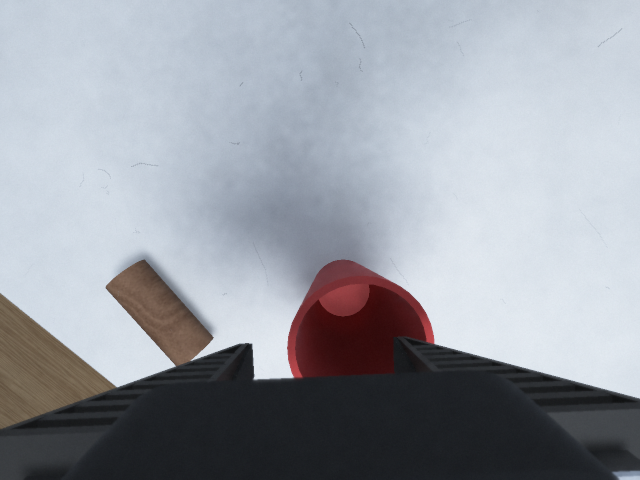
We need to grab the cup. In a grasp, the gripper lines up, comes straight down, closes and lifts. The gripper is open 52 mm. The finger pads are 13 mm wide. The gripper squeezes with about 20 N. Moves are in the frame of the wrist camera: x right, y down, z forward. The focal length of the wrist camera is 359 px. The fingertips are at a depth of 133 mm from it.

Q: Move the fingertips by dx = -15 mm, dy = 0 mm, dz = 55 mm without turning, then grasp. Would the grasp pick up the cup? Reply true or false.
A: true

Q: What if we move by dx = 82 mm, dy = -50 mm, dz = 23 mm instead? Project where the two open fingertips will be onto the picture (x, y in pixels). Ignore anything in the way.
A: (451, 226) and (570, 221)

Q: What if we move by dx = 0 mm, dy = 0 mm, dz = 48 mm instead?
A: (271, 328) and (374, 323)
